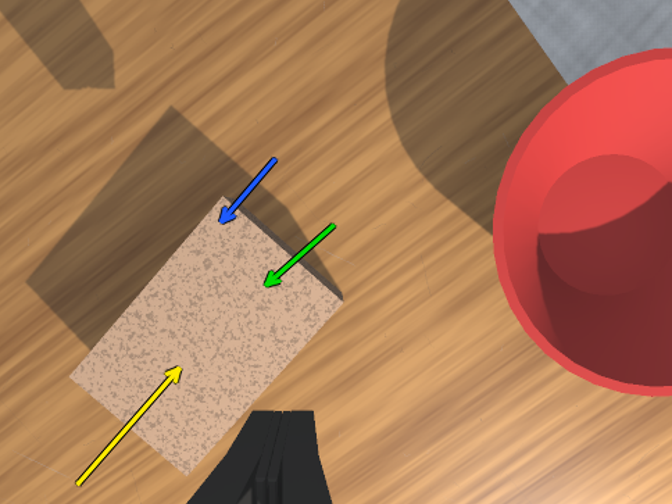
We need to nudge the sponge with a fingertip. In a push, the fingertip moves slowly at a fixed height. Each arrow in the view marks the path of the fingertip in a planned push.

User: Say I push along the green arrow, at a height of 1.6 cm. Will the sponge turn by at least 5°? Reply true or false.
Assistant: false
